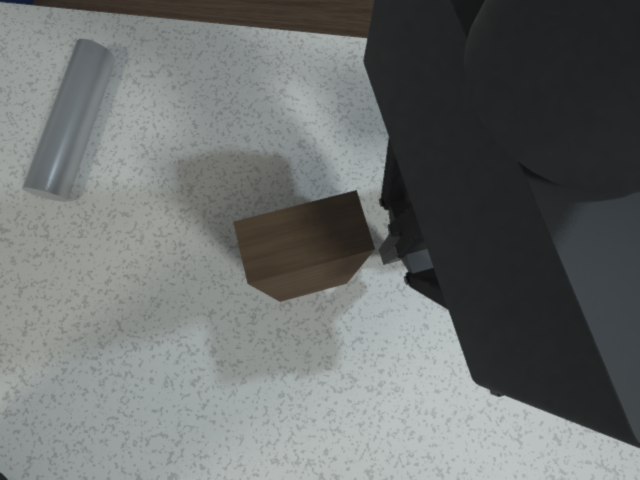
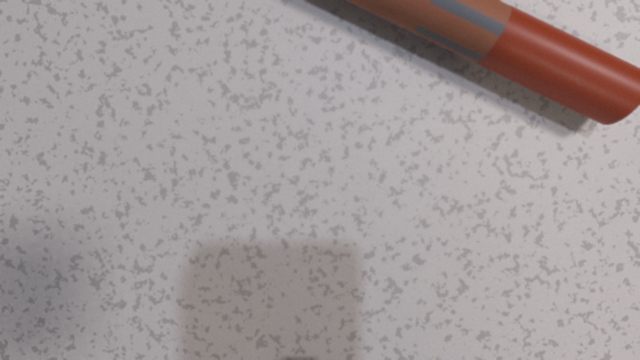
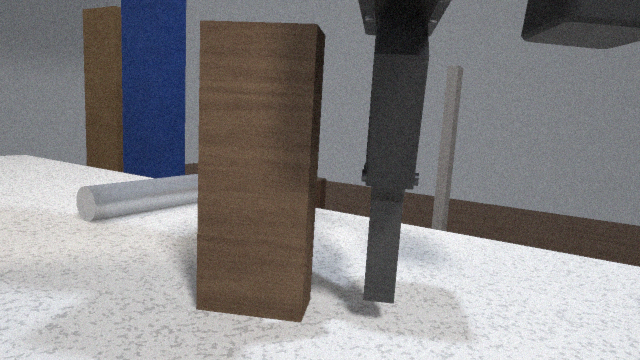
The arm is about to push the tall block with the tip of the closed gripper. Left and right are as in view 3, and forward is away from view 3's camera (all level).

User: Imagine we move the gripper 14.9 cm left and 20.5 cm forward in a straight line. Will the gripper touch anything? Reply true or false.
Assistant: true
